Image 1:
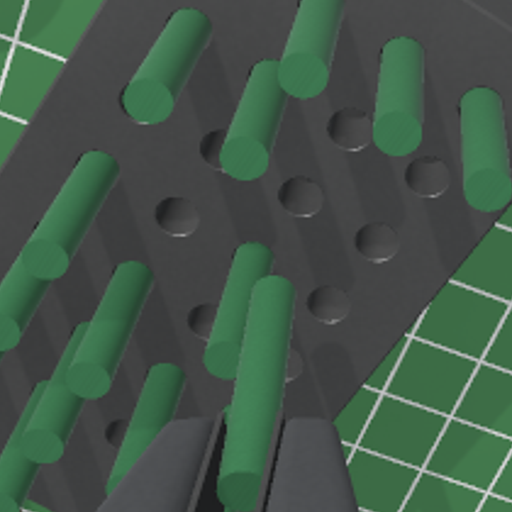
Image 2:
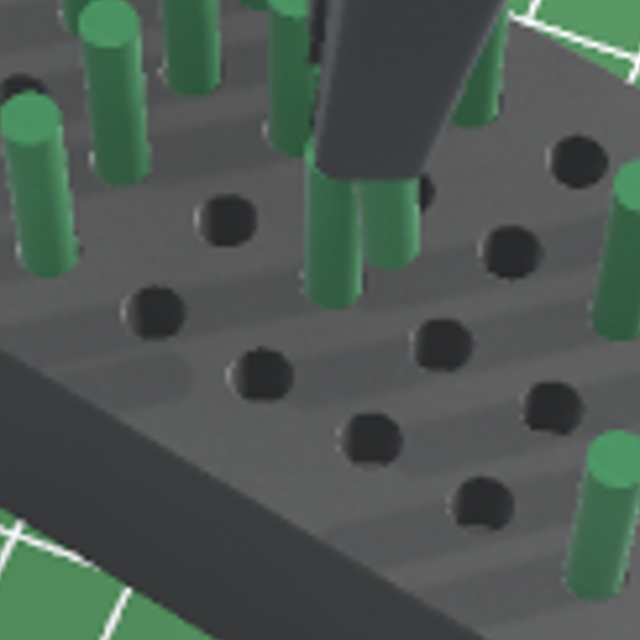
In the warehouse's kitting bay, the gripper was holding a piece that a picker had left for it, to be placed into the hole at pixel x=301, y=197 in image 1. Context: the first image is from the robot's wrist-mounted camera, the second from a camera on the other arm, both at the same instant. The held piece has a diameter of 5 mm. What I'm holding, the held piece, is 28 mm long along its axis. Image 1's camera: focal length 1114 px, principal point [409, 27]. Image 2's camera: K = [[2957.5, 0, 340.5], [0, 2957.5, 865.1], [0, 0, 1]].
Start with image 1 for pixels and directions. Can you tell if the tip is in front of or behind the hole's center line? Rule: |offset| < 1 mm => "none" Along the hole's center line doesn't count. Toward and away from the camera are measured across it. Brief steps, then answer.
Image 1: tip at [274, 293], hole at [301, 197]
Image 2: tip at [389, 243], hole at [441, 344]
Let g be the gap along the axis, d the offset away from image 1's camera, and s the offset to the right in image 1
s ≈ -0.5 mm
In image 1 it looks 11.1 mm out along the axis: 0.51 g + 0.86 d = 11.1
In image 2 it looks -5.0 mm across the axis (right is positive): -0.99 d - 0.13 s = -5.0
Solving: g = 13.1 mm, d = 5.1 mm
So: behind

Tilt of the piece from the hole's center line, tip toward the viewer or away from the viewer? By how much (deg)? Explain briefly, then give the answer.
If it were straight, the piece would be seen about 35° from end-on
It's seen about 39° from end-on
Its tail end leans 39 - 35 = 4° away from the viewer, so its tip points toward the viewer
So: 4° toward

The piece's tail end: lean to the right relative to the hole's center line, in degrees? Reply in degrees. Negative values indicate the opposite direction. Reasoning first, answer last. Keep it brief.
Tip at [274, 293]
20 mm back along its center line: [254, 424]
If it were straight, that would be at [245, 413]
The difference has a component of 10.7 px to the right
At about 10.36 px/mm, that's 10.7 / 10.36 = 1.0 mm
Its tail end leans asin(1.0 / 20) = 3° that way, so its tip points to the left
So: 3
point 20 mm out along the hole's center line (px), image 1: [279, 291]
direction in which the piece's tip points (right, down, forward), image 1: [-0.01, -0.42, 0.91]
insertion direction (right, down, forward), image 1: [0.02, -0.36, 0.93]
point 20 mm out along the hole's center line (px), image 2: [453, 215]
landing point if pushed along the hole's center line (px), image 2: [384, 328]
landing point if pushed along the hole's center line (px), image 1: [288, 231]
